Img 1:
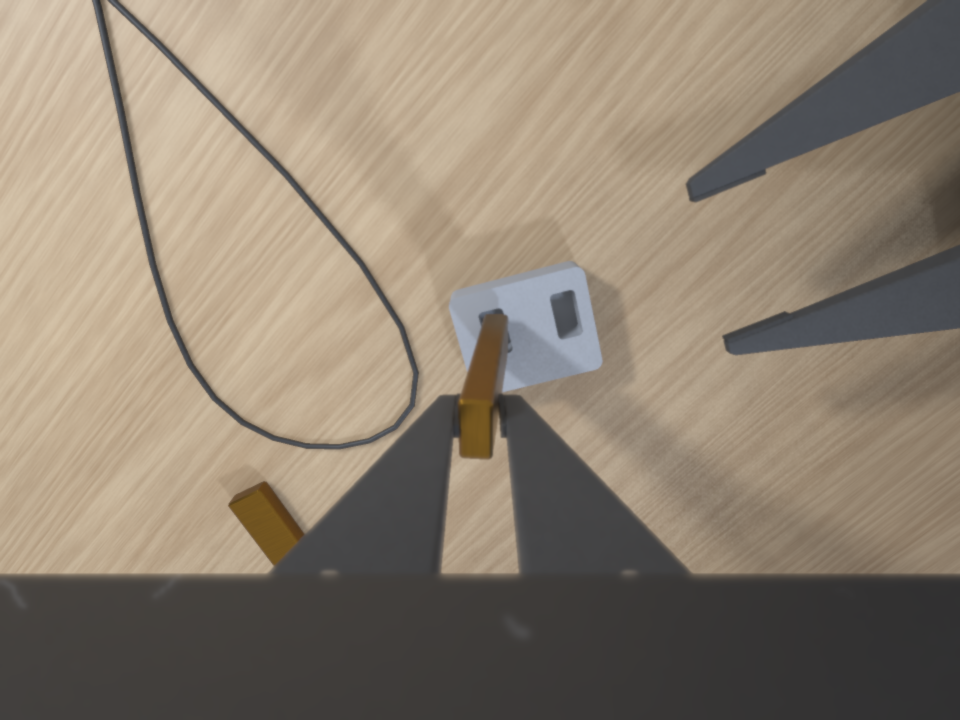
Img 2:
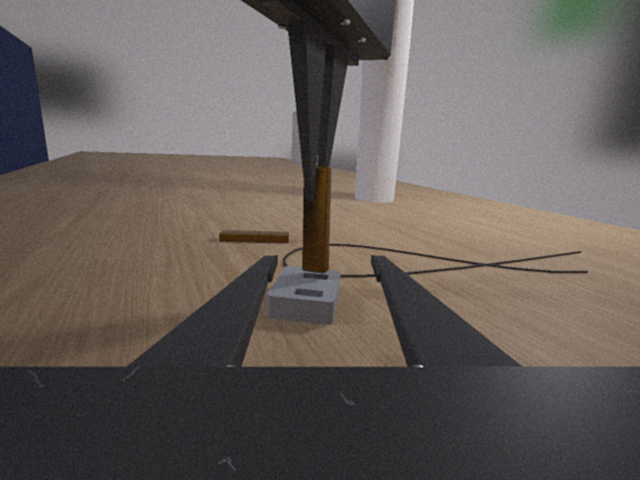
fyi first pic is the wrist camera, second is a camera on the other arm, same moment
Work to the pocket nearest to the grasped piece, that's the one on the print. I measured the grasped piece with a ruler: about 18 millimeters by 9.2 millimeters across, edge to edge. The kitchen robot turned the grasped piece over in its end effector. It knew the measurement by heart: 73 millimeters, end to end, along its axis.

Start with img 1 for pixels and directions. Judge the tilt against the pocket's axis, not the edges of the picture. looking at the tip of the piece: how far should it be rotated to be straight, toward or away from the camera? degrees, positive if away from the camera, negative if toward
+4°

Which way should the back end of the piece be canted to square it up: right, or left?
It should be canted right.

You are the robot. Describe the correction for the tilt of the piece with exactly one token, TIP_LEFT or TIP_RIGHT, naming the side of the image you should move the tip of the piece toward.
TIP_LEFT

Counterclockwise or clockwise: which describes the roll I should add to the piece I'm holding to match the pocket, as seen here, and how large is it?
Counterclockwise, 15°.

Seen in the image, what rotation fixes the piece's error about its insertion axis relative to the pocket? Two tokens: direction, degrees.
anticlockwise 15
